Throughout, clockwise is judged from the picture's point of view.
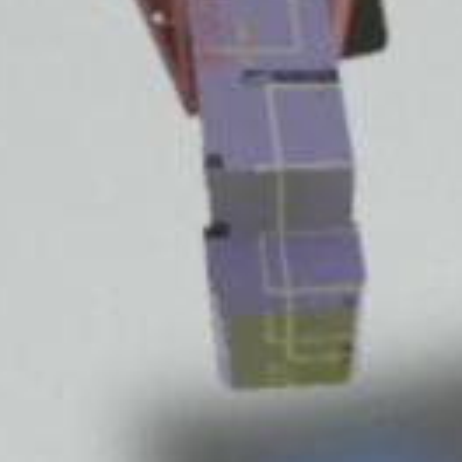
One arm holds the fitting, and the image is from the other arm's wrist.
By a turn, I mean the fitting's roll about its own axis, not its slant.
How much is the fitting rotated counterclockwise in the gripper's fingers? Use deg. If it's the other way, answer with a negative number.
-11.8

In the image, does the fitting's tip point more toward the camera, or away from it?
toward
